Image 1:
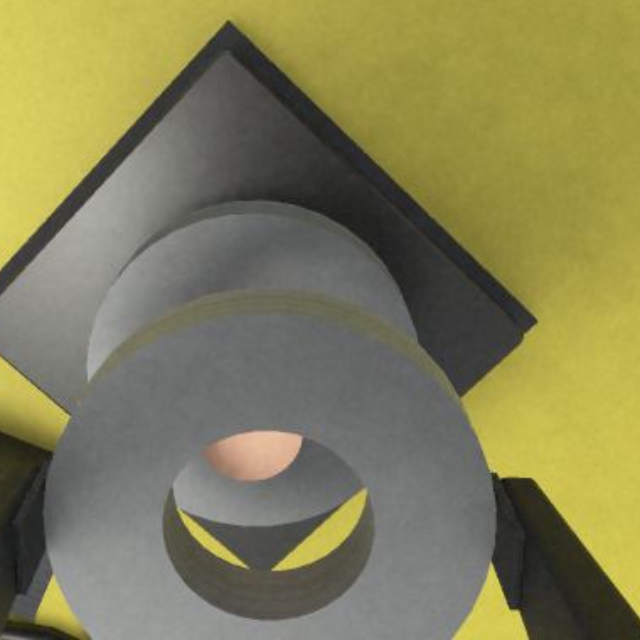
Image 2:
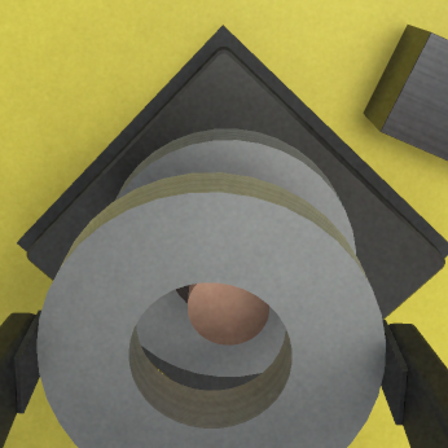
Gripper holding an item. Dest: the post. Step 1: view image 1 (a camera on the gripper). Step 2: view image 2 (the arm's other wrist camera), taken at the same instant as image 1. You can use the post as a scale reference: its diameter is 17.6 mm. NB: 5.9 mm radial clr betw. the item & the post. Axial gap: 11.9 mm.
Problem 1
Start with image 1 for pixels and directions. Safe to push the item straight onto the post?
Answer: Yes. It's lined up and straight, so push it straight on.
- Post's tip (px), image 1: (248, 432)
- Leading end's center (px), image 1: (269, 484)
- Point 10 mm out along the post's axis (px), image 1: (246, 462)
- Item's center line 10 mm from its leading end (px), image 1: (268, 521)
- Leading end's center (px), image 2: (211, 324)
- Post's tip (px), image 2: (228, 308)
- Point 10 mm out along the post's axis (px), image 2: (229, 332)
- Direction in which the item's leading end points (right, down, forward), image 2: [0.03, -0.25, 0.97]
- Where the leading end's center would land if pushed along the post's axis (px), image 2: (211, 296)
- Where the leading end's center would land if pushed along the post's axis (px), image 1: (270, 447)
